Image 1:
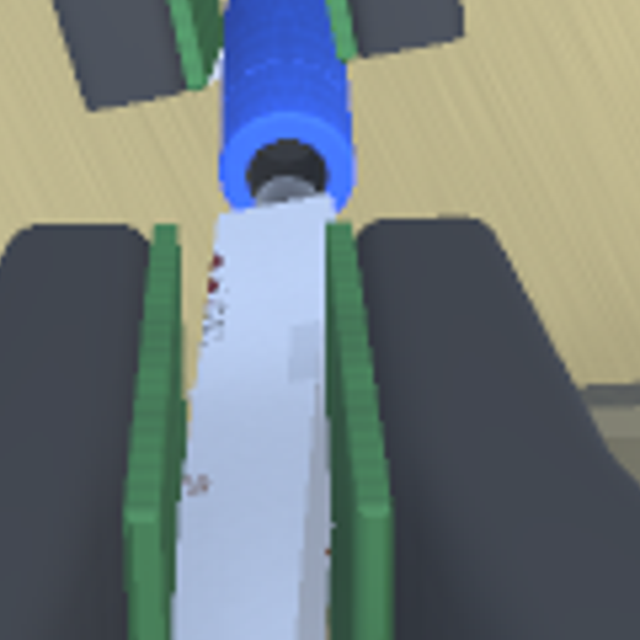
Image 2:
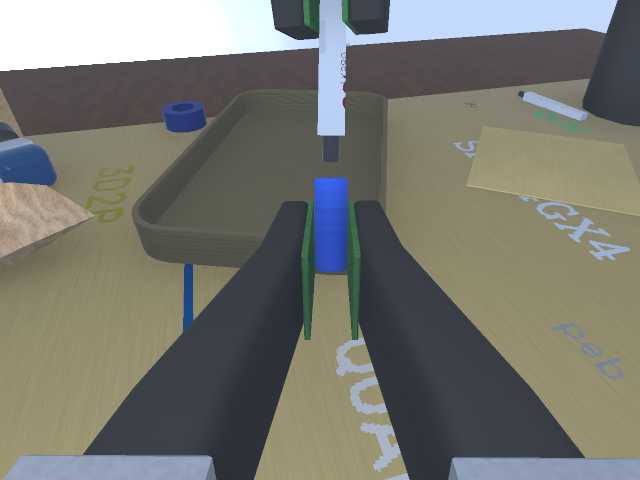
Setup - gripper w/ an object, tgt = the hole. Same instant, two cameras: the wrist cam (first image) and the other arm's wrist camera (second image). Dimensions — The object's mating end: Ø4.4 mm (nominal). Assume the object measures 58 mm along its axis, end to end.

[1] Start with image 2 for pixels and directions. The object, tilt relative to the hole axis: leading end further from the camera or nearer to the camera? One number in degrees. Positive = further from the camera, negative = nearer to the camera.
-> +9
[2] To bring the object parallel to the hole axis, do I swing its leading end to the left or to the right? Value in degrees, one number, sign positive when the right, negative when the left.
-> +1
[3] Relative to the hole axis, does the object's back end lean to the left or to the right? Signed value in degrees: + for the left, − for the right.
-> -1
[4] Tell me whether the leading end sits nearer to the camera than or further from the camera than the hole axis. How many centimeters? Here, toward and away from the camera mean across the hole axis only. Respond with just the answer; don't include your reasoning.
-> 0.01 cm nearer
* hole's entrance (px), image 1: (287,176)
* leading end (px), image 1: (287,208)
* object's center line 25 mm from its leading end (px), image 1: (271,369)
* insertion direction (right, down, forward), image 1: [-0.01, -0.56, 0.83]
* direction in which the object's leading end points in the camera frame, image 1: [0.03, -0.43, 0.90]
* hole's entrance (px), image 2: (330,177)
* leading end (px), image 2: (330,161)
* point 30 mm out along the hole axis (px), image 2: (330,58)
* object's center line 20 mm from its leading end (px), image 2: (331,80)
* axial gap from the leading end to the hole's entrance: 0.44 cm
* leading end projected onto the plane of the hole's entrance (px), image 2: (330,178)
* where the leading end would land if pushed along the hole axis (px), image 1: (287,175)
